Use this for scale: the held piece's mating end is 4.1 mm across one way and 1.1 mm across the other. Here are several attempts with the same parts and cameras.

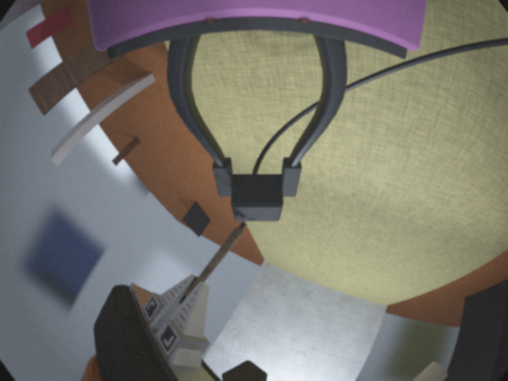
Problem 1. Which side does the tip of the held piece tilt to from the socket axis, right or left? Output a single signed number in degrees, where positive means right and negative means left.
33
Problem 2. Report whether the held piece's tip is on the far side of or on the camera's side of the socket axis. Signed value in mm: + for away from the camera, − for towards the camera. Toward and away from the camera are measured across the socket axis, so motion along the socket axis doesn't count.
0
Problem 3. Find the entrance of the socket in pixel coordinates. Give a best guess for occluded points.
x=252, y=218
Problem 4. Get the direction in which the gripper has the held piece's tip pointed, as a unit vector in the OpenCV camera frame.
[0.55, -0.69, 0.47]

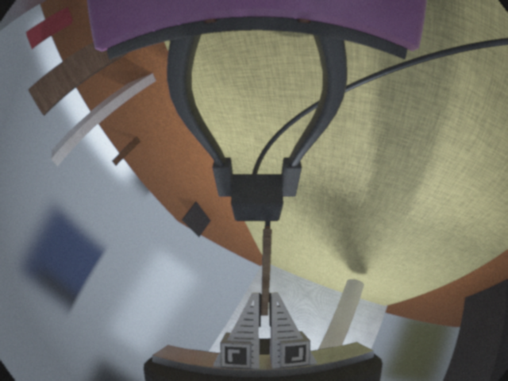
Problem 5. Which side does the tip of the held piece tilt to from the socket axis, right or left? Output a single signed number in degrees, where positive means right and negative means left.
3
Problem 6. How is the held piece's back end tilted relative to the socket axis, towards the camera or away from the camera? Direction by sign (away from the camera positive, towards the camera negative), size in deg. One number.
-2
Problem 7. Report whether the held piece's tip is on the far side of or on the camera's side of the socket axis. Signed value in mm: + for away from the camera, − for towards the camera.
1
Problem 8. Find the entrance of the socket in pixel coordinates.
x=252, y=218
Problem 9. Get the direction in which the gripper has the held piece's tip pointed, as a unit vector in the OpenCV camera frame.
[0.05, -0.82, 0.57]

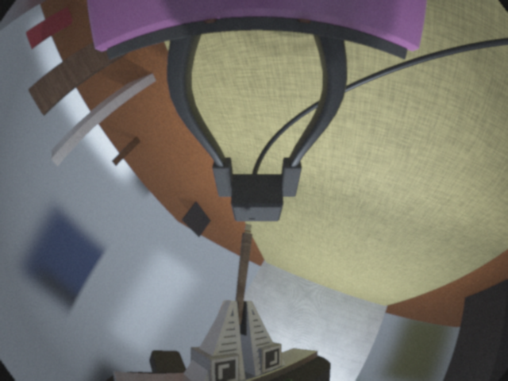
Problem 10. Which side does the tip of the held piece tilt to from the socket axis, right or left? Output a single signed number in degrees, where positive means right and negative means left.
5
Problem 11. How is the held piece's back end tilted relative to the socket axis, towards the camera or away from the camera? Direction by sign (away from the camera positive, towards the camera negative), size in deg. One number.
4
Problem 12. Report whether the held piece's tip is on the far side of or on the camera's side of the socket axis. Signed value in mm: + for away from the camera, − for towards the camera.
-7
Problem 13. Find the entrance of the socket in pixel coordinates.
x=252, y=218
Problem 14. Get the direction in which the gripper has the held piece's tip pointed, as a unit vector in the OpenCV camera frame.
[0.10, -0.87, 0.48]

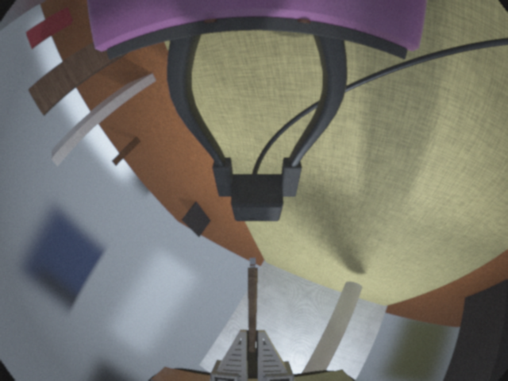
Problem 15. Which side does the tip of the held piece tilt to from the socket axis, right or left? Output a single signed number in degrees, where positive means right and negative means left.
0
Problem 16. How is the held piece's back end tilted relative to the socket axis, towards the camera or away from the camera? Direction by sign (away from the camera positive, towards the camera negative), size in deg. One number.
3
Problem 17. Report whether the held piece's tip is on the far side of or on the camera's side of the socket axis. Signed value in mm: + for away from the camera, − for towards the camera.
3
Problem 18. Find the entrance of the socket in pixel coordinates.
x=252, y=218
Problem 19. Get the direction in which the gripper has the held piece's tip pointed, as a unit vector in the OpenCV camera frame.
[0.00, -0.87, 0.49]

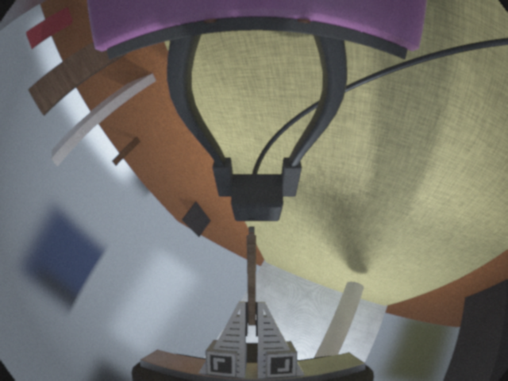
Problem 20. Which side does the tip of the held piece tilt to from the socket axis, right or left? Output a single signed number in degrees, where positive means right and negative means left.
-1
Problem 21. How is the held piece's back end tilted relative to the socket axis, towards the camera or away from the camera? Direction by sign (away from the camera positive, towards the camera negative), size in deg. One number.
0
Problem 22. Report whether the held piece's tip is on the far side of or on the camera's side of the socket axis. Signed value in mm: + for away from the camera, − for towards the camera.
-4
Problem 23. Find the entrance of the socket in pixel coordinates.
x=252, y=218
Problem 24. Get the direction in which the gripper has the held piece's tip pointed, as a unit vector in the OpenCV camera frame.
[-0.01, -0.85, 0.53]

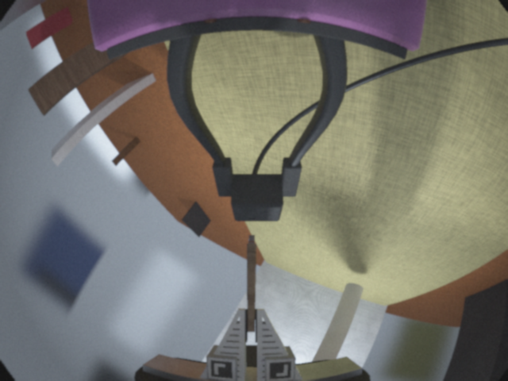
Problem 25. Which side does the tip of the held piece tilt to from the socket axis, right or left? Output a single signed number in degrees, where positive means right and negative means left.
0
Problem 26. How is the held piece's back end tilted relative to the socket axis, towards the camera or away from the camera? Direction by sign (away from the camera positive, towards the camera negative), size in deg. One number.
0
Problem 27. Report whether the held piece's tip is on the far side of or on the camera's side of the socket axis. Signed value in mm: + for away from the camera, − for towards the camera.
0
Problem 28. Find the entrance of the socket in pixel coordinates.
x=252, y=218
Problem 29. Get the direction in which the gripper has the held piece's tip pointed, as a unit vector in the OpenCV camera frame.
[0.00, -0.84, 0.54]
